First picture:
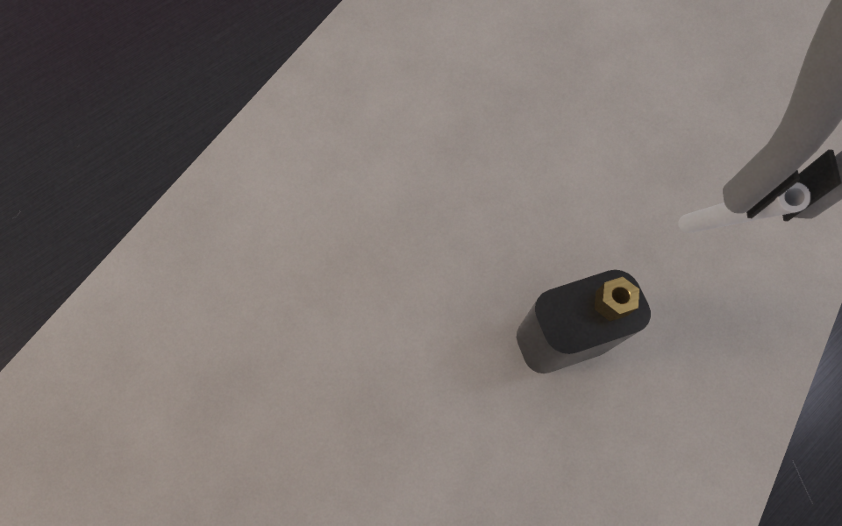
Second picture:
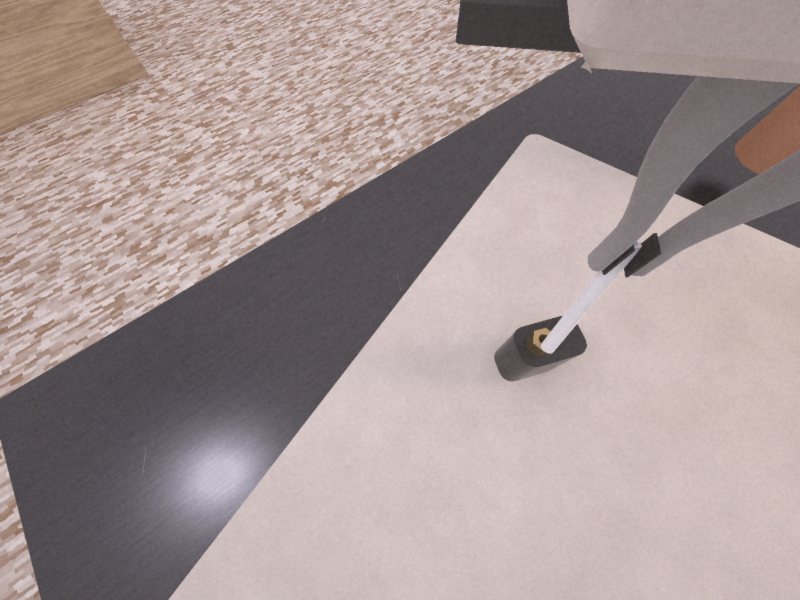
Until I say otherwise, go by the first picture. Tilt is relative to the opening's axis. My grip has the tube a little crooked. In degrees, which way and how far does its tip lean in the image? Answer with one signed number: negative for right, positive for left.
-8°

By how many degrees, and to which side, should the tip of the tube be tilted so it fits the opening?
8° to the left

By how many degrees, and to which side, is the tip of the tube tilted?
8° to the right

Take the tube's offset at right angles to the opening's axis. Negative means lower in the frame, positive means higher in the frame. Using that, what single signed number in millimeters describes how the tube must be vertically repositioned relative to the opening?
-13.9 mm

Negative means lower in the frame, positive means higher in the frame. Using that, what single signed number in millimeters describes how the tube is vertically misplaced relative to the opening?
+13.9 mm

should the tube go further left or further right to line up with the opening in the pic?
further left

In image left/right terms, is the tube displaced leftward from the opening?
No

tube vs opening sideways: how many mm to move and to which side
12.5 mm, left

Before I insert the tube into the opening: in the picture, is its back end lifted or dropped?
Dropped

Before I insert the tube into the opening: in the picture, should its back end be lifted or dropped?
Lifted

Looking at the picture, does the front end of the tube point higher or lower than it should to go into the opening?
higher
